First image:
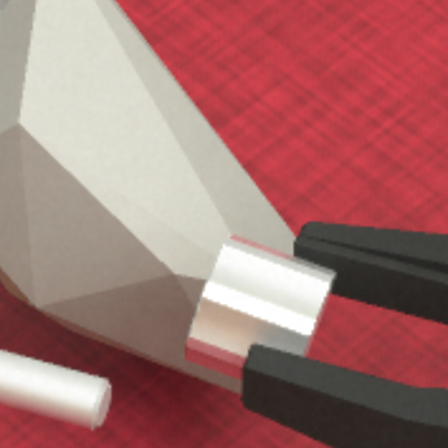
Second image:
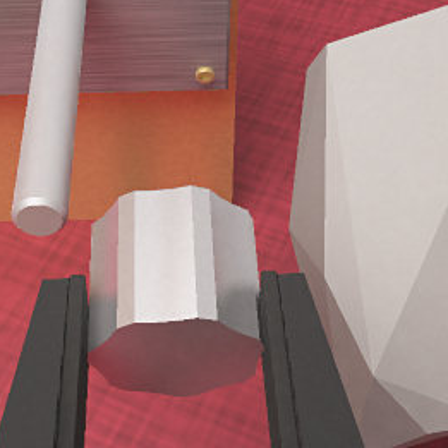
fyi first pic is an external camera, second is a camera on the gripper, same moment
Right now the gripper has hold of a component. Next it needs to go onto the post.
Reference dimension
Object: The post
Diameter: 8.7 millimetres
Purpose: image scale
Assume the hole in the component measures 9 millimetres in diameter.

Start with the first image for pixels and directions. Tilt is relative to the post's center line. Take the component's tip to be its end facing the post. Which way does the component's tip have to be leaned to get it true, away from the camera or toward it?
Away
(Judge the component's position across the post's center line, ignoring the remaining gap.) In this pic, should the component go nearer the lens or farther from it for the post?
Nearer
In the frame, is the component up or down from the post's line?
It's up from the line in the frame.
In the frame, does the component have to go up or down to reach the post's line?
It has to go down in the frame.
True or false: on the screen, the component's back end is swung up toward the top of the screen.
False
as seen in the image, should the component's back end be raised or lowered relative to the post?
it should be raised.
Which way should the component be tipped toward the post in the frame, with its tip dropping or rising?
dropping
